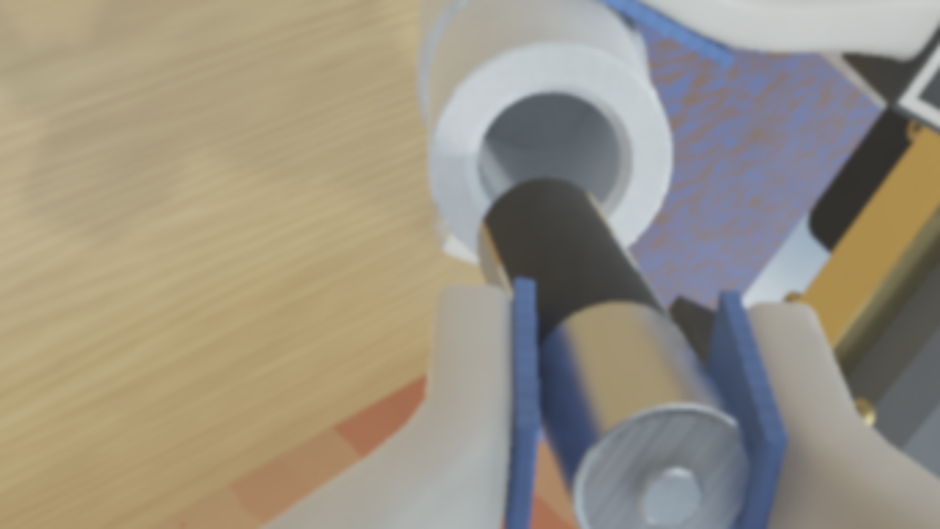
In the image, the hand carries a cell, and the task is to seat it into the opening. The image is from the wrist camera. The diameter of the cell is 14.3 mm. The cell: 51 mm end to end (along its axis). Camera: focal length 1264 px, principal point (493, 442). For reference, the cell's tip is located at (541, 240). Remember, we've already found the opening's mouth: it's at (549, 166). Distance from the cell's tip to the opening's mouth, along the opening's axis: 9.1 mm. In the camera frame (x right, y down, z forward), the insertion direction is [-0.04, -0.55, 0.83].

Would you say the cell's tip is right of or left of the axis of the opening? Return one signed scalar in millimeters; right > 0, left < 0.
-2.4

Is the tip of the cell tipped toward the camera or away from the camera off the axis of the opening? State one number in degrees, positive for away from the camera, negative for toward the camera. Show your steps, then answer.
If it were straight, the cell would be seen about 25° from end-on
It's seen about 24° from end-on
Its rear end leans 25 - 24 = 1° toward the camera, so its tip points away from the camera
Answer: +1

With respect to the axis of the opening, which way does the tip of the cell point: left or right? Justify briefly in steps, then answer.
Tip at (541, 240)
50 mm back along its center line: (667, 490)
If it were straight, that would be at (589, 518)
The difference has a component of 81.3 px right
At about 13.45 px/mm, that's 81.3 / 13.45 = 6.0 mm
Its rear end leans asin(6.0 / 50) = 7° that way, so its tip points left
Answer: left

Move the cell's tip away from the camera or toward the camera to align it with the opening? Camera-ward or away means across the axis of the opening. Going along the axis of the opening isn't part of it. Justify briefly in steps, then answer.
Tip at (541, 240), opening at (549, 166)
Gap along the axis ≈ 9.1 mm
Pushed straight in, it lands at (535, 206)
Its miss has a component of 36.5 px away from the camera
Scale that way ≈ 8.33 px/mm
Offset = 36.5 / 8.33 = 4.4 mm
Answer: toward
